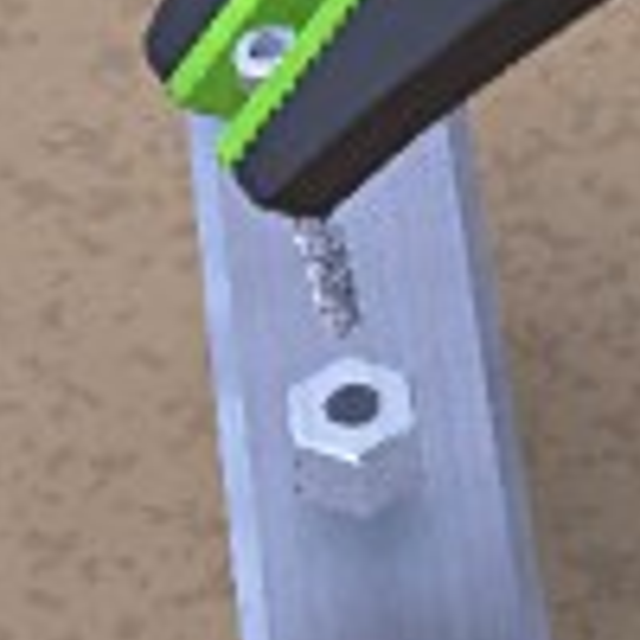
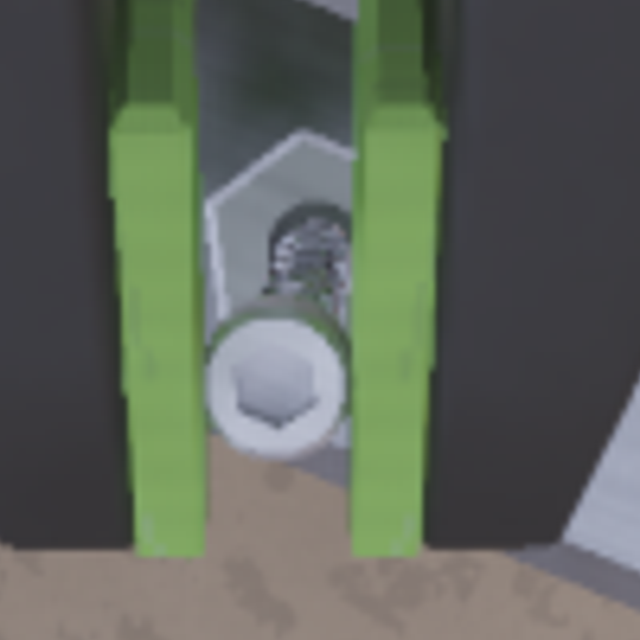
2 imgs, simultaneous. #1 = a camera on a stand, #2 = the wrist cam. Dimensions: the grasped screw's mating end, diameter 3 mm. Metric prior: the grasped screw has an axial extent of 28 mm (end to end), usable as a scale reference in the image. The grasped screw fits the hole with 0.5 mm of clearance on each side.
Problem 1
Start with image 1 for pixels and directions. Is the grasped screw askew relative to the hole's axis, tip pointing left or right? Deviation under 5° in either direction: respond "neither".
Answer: right
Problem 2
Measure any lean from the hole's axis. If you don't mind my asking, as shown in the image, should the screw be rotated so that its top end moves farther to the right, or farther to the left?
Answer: Its top end should move 6.6° farther to the right.
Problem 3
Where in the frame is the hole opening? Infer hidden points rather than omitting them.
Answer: [353, 405]
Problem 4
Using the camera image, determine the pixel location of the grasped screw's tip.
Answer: [344, 324]
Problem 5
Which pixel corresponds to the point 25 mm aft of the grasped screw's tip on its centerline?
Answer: [275, 74]
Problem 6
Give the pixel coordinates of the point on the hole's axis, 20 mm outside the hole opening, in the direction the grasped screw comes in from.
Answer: [333, 209]
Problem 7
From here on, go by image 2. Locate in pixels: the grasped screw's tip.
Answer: [316, 257]
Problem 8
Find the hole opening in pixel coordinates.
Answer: [316, 250]
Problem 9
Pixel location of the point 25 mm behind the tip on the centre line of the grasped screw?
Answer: [279, 370]
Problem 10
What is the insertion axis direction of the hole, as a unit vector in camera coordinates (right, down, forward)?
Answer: [0.02, -0.10, 0.99]
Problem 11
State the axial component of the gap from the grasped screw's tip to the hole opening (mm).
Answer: 8.5 mm
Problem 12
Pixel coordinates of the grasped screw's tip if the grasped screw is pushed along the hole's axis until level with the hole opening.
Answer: [316, 250]
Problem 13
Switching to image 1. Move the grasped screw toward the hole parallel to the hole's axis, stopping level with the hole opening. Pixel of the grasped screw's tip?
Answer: [352, 405]
